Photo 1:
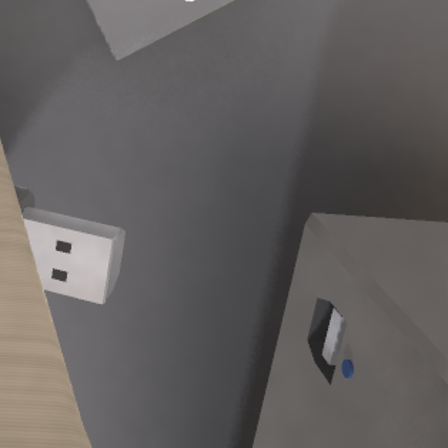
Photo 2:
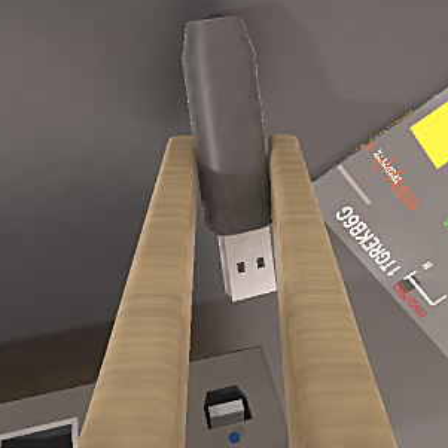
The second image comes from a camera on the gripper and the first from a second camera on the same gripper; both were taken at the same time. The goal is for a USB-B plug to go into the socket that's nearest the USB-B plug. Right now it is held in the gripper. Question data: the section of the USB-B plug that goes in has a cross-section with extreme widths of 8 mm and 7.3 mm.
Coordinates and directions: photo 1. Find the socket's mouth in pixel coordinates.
[325, 335]

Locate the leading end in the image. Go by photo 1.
[116, 262]

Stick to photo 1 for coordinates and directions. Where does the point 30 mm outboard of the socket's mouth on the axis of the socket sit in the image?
[73, 321]

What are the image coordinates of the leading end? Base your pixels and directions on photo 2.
[248, 288]

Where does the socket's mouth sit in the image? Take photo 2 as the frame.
[226, 405]

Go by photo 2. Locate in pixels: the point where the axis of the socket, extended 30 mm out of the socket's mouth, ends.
[223, 295]

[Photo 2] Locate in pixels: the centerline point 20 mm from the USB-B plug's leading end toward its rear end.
[234, 178]

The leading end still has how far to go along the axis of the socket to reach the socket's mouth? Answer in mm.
24.9 mm

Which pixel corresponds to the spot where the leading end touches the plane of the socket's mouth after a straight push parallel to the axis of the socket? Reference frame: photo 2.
[248, 377]

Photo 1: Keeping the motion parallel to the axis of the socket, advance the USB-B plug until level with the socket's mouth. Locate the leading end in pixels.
[319, 275]

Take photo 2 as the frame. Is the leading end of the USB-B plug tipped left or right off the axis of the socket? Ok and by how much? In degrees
right, 7°

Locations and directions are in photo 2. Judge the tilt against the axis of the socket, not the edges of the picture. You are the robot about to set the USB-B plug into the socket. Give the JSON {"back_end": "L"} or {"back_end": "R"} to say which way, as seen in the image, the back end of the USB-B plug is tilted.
{"back_end": "L"}

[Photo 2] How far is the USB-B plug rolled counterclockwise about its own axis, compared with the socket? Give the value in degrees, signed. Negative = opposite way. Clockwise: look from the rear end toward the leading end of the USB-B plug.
5

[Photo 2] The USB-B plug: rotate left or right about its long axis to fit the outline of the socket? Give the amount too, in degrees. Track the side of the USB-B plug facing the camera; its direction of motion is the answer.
left, 5°

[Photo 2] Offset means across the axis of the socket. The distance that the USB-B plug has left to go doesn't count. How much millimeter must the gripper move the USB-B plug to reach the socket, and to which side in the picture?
4.2 mm to the left

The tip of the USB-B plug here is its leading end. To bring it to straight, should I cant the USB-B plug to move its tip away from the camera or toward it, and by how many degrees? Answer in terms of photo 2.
Tip away from the camera, 24°

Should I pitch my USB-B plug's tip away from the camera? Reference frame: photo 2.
Yes.

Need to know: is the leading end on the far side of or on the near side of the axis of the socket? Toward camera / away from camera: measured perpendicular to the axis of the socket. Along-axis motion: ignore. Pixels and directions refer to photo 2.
far side

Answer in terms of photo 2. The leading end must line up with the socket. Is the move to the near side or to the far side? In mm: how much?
near side, 5.8 mm
